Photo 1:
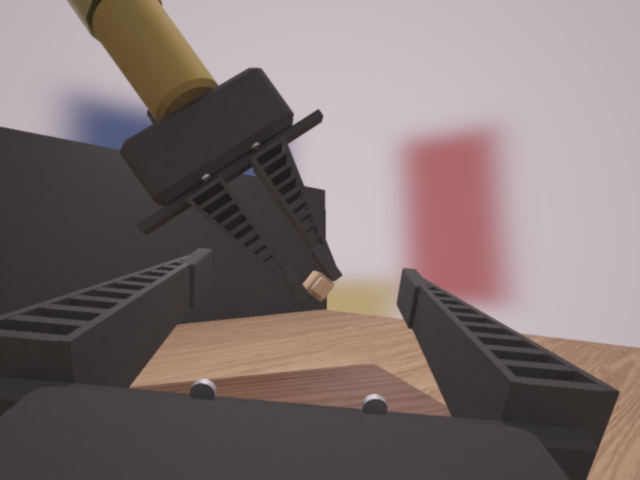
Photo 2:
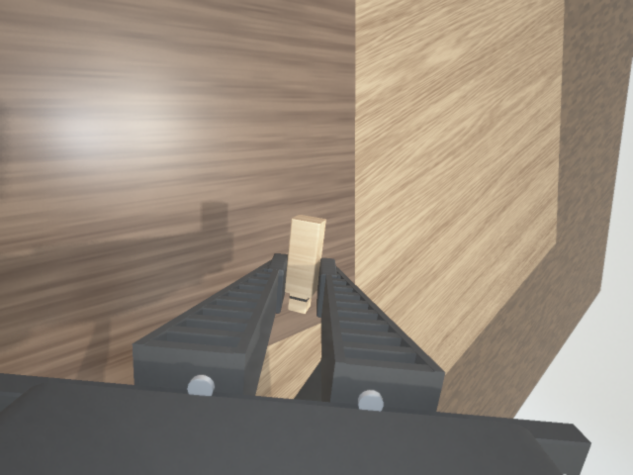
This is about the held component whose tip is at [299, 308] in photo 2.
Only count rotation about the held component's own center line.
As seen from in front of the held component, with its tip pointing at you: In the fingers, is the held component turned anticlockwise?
yes
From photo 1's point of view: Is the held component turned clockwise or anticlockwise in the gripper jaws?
anticlockwise
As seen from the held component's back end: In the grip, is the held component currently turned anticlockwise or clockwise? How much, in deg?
15° clockwise
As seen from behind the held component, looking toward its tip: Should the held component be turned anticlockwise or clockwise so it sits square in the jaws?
anticlockwise
